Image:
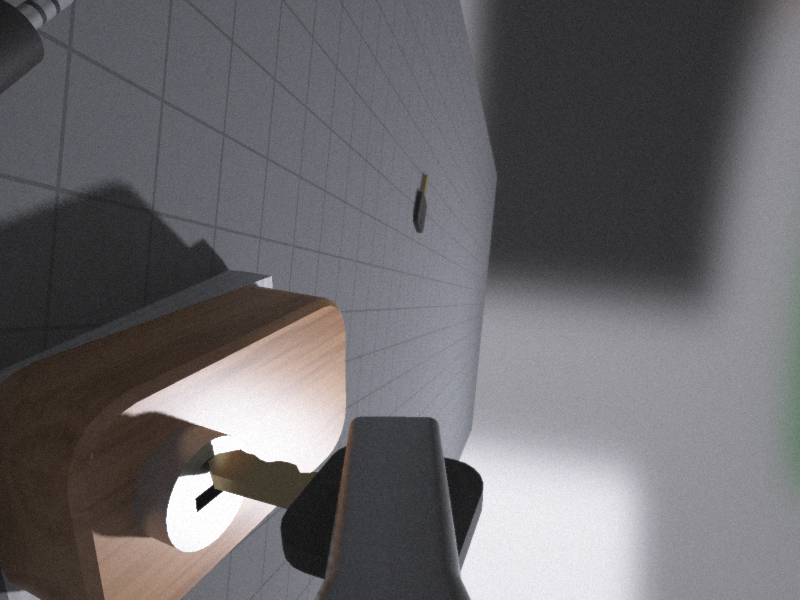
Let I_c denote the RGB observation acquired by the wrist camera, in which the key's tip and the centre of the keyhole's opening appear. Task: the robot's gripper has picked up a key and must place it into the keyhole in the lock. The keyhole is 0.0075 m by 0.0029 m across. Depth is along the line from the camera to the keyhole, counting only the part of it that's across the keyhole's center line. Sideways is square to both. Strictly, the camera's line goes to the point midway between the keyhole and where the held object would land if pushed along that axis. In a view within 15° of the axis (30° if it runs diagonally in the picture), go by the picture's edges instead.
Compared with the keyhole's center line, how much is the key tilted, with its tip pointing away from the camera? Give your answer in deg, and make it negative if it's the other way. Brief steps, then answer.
Tip at (213, 464)
30 mm back along its center line: (377, 507)
If it were straight, that would be at (372, 520)
The difference has a component of 1.7 px farther from the camera
At about 2.41 px/mm, that's 1.7 / 2.41 = 0.7 mm
Its tail end leans asin(0.7 / 30) = 1° that way, so its tip points closer to the camera
=> -1

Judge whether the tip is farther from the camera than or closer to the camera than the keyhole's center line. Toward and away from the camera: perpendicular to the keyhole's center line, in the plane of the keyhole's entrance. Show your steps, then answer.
Tip at (213, 464), keyhole at (212, 492)
Gap along the axis ≈ 0.3 mm
Pushed straight in, it lands at (212, 463)
Its miss has a component of 11.9 px closer to the camera
Scale that way ≈ 3.6 px/mm
Offset = 11.9 / 3.6 = 3.3 mm
=> closer

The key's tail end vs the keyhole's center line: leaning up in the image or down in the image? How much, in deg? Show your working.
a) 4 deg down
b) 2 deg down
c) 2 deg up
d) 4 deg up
Tip at (213, 464)
30 mm back along its center line: (377, 507)
If it were straight, that would be at (372, 520)
The difference has a component of 13.9 px up in the image
At about 7.32 px/mm, that's 13.9 / 7.32 = 1.9 mm
Its tail end leans asin(1.9 / 30) = 4° that way, so its tip points down in the image
=> d

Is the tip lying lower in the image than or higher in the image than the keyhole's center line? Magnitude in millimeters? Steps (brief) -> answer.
Tip at (213, 464), keyhole at (212, 492)
Gap along the axis ≈ 0.3 mm
Pushed straight in, it lands at (212, 463)
Its miss has a component of 27.0 px up in the image
Scale that way ≈ 6.48 px/mm
Offset = 27.0 / 6.48 = 4.2 mm
=> higher, 4.2 mm

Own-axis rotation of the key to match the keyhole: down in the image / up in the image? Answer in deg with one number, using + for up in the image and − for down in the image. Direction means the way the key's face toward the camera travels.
3

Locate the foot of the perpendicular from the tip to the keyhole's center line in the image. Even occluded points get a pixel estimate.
(213, 492)
